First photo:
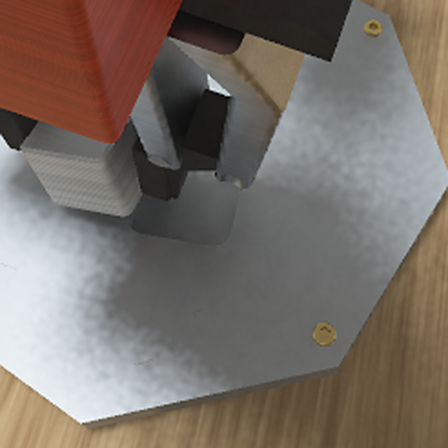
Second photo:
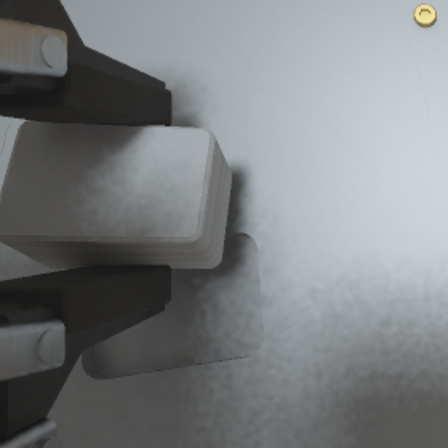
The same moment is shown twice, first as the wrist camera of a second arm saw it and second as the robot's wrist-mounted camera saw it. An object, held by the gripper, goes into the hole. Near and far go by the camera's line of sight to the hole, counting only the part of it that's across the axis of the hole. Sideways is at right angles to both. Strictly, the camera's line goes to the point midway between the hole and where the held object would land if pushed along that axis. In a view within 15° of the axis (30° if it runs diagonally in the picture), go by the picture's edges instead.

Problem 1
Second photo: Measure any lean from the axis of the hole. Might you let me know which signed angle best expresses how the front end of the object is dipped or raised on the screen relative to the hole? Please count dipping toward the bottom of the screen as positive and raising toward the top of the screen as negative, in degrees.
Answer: +12.6°
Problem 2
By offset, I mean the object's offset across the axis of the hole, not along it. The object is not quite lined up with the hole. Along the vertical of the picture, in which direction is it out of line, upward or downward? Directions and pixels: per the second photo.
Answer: Upward
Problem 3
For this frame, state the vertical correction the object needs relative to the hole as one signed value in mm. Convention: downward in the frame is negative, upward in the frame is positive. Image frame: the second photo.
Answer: -17.2 mm
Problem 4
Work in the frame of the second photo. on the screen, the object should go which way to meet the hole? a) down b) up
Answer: a
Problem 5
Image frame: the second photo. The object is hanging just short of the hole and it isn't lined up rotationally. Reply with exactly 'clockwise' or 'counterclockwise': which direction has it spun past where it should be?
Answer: clockwise
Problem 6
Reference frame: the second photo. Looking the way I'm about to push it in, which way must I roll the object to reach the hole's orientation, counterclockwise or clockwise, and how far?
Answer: Counterclockwise, 6.9°.
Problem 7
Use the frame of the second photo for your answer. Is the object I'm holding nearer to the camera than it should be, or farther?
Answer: It's farther than it should be.
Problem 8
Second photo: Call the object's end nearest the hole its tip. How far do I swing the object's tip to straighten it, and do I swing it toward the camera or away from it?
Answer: 7.5°, toward the camera
